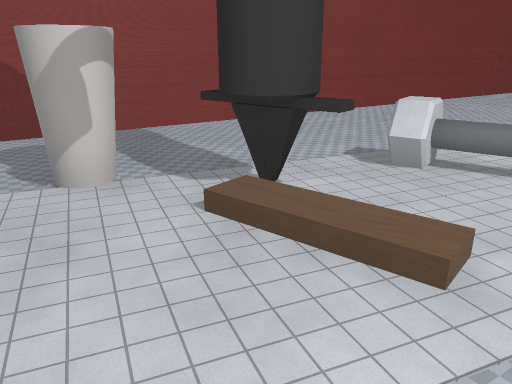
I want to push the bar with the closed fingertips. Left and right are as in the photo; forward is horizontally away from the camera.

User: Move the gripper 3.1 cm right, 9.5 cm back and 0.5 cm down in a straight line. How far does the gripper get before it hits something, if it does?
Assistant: About 2.8 cm
